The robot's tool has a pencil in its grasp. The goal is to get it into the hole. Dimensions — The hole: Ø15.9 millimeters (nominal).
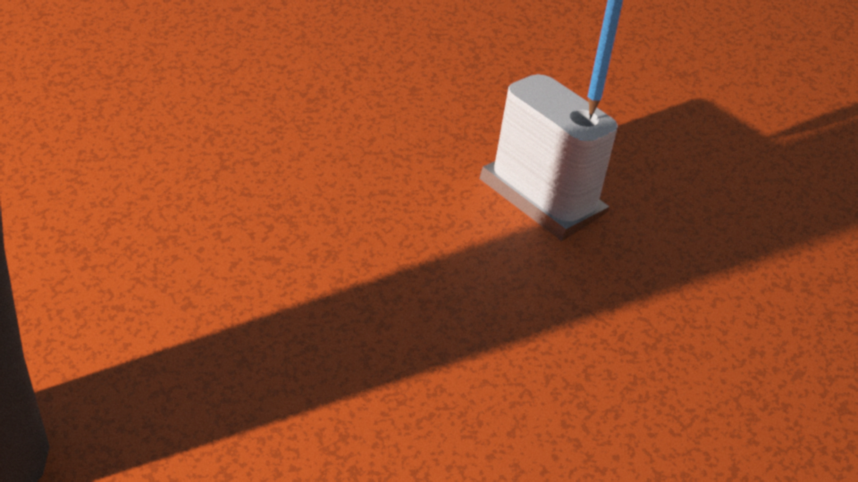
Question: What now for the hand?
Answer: Tilt the pencil's tail end 2 degrees to the far side, pivoting on its leading end. Shift the pencil 3.4 mm left. Then guide it straight in.

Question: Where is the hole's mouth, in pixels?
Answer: [584, 118]

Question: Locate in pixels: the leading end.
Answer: [590, 118]

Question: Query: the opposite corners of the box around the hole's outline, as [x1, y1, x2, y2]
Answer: [570, 110, 598, 126]

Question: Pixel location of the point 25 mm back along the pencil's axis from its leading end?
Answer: [598, 82]

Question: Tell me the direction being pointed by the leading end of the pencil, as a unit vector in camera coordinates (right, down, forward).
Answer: [-0.08, 0.74, 0.67]

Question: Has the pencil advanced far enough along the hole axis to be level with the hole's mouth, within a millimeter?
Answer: Yes

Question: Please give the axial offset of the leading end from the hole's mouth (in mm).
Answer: 0.2

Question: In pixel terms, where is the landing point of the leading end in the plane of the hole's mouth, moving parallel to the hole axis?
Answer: [590, 119]

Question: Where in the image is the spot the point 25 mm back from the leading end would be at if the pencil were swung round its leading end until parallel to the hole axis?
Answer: [599, 81]

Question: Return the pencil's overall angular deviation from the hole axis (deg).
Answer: 2
